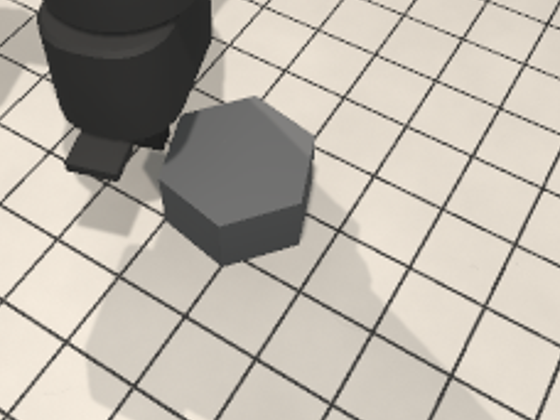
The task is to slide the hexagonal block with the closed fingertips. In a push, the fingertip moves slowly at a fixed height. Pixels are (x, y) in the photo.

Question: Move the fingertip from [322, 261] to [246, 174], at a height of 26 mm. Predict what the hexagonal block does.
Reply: It slides along with almost no turn.
